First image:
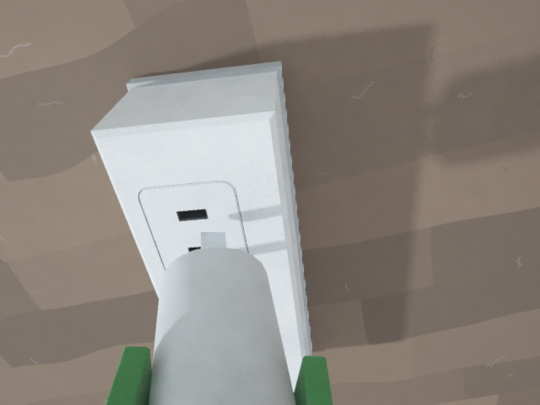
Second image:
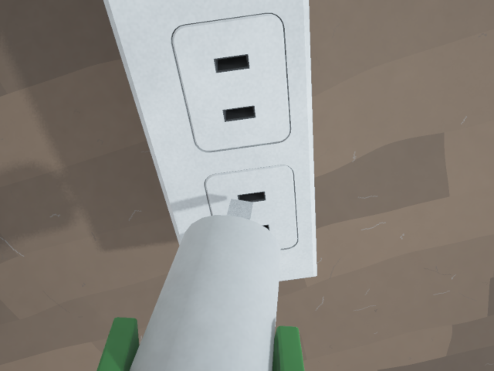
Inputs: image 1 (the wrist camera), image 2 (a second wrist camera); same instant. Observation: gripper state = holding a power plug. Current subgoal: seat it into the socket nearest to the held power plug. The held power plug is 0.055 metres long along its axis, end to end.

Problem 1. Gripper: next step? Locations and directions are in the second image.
Tilt the power plug's tail end 11 degrees right, pivoting on its tip. Roll it 14 degrees counterclockwise, as seen from its tail end. Shift the power plug 4 mm right and 3 mm to the far side. Then guide it straight in.
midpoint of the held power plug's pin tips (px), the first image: (212, 252)
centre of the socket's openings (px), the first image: (197, 233)
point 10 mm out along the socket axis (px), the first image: (190, 257)
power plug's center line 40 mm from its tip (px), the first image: (219, 386)
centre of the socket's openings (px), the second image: (254, 214)
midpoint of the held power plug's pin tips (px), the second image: (239, 219)
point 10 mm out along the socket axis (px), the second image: (256, 236)
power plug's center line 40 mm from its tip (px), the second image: (211, 345)
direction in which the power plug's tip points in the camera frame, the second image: [0.12, -0.57, 0.81]
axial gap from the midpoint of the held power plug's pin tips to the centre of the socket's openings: 5 mm
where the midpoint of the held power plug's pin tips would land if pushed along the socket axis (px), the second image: (239, 208)
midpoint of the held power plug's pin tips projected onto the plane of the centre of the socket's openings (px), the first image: (214, 240)
